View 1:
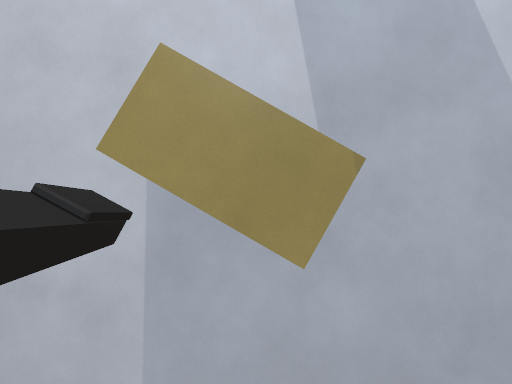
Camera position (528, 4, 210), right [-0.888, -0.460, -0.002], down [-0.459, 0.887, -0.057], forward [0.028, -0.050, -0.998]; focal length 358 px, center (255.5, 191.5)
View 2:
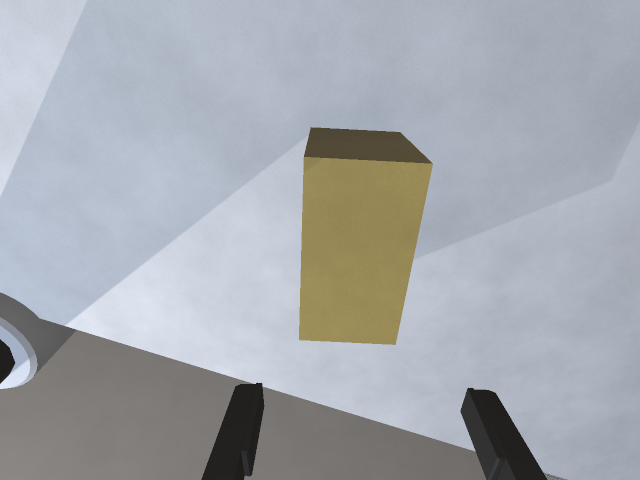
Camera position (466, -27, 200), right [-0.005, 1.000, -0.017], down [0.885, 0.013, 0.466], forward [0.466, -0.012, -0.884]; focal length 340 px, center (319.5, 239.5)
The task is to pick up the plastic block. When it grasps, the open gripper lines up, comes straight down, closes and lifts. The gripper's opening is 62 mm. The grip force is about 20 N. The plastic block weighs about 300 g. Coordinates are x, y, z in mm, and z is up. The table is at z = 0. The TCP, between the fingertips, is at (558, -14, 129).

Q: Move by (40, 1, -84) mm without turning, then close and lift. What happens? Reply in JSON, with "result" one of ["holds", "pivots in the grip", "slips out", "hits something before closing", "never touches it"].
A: {"result": "holds"}
